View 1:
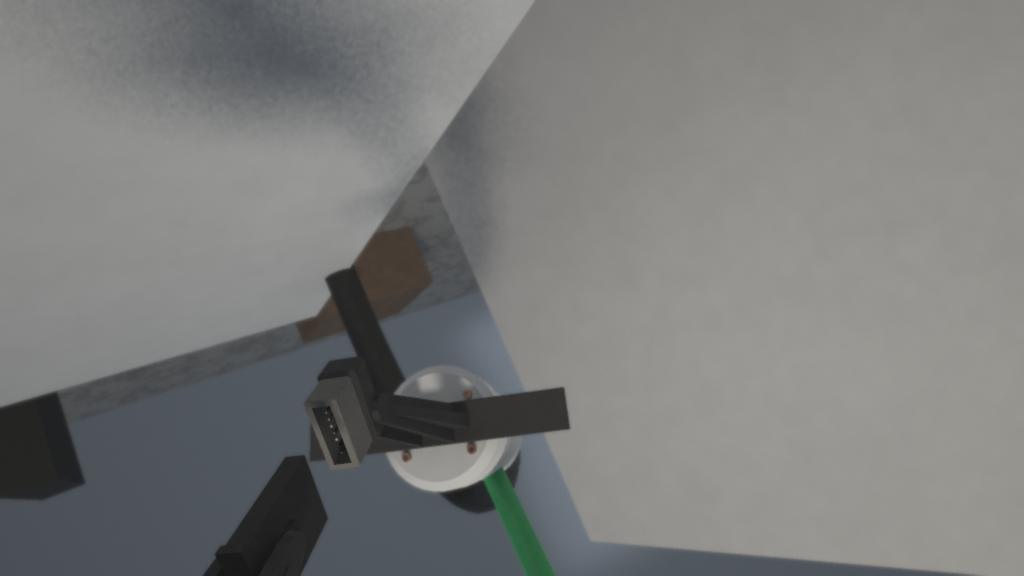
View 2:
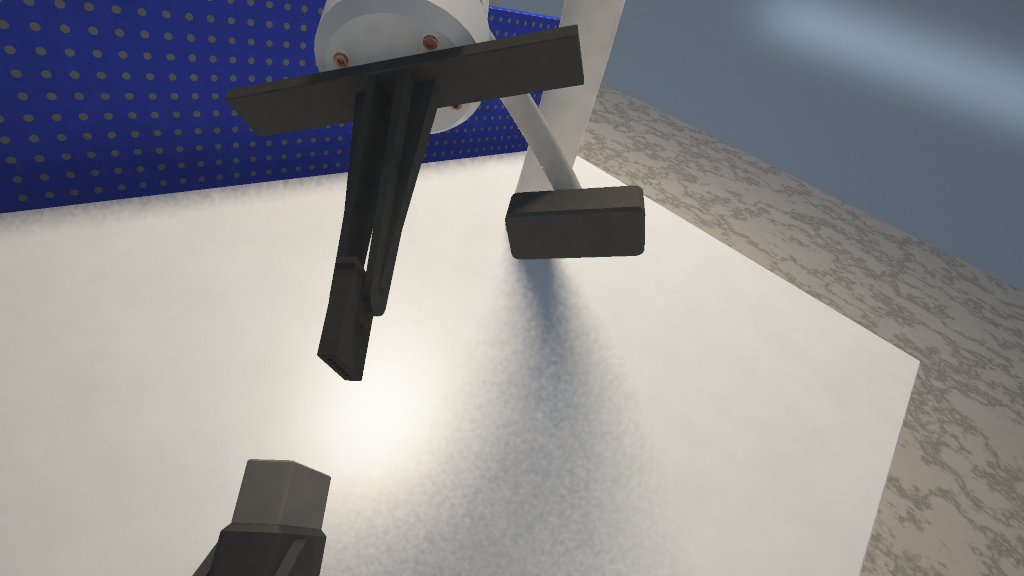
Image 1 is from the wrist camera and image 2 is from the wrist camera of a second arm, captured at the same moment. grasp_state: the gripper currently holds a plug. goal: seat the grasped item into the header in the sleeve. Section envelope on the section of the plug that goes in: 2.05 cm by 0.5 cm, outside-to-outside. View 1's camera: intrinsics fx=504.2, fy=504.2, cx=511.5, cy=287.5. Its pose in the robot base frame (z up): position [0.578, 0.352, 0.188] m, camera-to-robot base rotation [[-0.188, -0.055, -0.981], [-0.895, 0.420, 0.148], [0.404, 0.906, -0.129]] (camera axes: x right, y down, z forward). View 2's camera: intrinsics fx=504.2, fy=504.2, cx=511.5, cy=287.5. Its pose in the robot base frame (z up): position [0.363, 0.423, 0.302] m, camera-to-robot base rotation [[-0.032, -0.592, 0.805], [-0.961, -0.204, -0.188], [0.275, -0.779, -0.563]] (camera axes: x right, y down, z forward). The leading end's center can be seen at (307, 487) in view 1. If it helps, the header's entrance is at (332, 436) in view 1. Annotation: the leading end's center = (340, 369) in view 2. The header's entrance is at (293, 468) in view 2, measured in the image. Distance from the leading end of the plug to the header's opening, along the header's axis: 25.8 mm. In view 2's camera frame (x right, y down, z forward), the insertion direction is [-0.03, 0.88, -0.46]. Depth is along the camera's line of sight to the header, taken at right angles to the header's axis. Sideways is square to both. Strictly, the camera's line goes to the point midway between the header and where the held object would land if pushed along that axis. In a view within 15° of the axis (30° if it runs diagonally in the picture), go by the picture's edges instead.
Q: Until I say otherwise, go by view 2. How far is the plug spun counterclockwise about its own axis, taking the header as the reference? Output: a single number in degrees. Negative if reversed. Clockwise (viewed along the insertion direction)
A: -2
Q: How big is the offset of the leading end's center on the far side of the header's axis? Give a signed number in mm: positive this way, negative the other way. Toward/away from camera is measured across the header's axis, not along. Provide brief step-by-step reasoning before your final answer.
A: View 2: leading end at (340, 369), header at (293, 468)
View 1: leading end at (307, 487), header at (332, 436)
Let g be the gap along the axis, d the offset away from view 2's camera, and s the offset to the right in view 2
s ≈ 6.2 mm
In view 2 it looks 25.4 mm out along the axis: 0.99 g - 0.12 d = 25.4
In view 1 it looks 1.3 mm across the axis (right is positive): -0.9 d + 0.44 s = 1.3
Solving: g = 25.8 mm, d = 1.6 mm
So: 1.6
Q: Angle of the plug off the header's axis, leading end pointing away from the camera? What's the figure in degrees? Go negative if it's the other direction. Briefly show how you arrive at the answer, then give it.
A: Leading end at (340, 369)
20 mm back along its center line: (353, 302)
If it were straight, that would be at (353, 302)
The difference has a component of 0.0 px closer to the camera
At about 1.44 px/mm, that's 0.0 / 1.44 = 0.0 mm
Its back end leans asin(0.0 / 20) = 0° that way
So: 0
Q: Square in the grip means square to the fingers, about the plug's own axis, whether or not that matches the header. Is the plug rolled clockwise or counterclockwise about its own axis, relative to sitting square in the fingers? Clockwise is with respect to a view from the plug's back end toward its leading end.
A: counterclockwise
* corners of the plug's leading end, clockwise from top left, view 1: (285, 455), (305, 454), (328, 517), (310, 518)
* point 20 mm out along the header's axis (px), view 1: (303, 484)
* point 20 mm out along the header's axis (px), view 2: (311, 385)
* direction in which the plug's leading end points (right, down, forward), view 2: [-0.03, 0.88, -0.46]
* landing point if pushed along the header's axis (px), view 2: (320, 471)
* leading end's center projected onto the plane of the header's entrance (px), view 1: (344, 423)
